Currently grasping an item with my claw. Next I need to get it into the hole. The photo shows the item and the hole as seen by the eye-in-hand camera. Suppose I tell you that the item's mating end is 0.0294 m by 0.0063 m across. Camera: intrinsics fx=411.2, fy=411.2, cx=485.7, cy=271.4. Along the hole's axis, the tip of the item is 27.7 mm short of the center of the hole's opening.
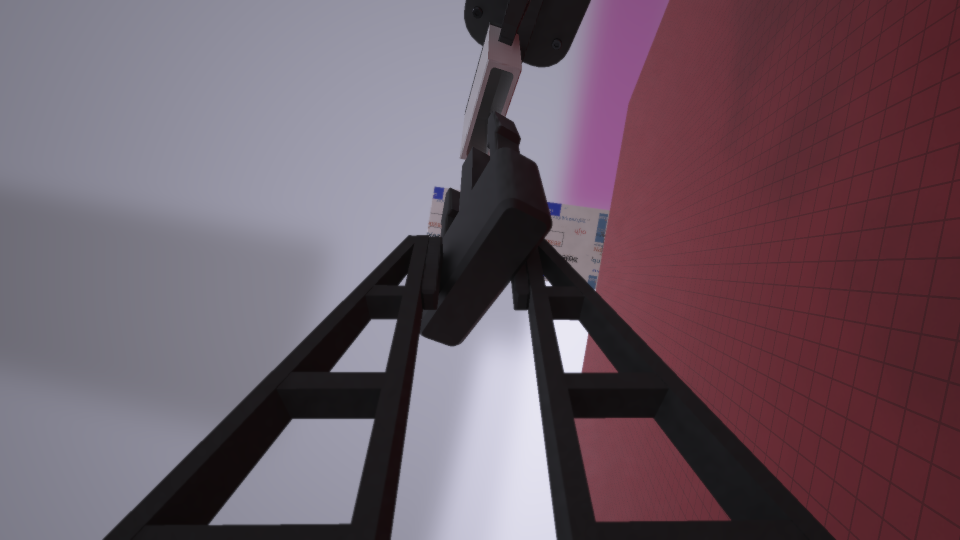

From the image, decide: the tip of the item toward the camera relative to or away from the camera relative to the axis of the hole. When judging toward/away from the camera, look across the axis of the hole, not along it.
toward
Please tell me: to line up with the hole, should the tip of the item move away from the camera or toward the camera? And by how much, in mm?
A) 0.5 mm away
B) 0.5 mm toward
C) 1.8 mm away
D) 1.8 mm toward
C
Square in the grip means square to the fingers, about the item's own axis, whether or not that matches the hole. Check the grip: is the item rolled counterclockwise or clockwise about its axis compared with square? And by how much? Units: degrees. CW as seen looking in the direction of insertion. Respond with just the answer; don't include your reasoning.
clockwise, 28°
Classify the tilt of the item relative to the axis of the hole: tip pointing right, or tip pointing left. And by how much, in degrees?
left, 2°
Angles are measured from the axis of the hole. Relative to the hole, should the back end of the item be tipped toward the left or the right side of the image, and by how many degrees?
Toward the left side, 2 degrees
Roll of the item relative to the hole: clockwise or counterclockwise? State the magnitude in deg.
clockwise, 13°
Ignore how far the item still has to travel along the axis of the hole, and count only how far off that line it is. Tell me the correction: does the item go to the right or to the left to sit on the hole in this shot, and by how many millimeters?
To the right, 2.2 millimeters
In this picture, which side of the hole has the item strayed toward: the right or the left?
It has strayed toward the left.
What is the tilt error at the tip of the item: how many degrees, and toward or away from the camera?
8° away from the camera
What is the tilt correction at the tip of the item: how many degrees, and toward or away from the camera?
8° toward the camera
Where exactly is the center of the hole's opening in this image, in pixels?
[488, 118]
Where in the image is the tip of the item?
[478, 161]
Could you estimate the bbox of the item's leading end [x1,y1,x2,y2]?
[444, 109, 515, 205]
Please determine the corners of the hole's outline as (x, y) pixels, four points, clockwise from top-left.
[491, 66], [514, 73], [485, 161], [465, 156]
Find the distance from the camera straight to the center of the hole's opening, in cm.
13.7 cm
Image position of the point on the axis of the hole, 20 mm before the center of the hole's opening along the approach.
[486, 152]
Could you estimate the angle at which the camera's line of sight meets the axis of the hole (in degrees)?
26°
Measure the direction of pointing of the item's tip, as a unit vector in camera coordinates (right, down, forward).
[-0.02, -0.63, 0.78]
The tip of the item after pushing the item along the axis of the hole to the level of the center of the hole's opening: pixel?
[481, 112]
